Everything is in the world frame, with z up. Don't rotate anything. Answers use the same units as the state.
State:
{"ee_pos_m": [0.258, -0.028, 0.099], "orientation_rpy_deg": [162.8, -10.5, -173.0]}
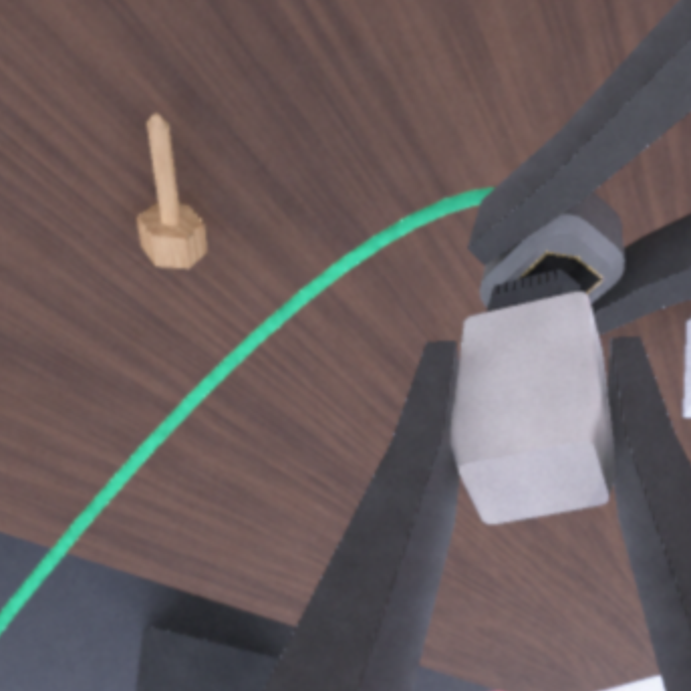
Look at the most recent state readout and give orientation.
[162.8, -10.5, -173.0]
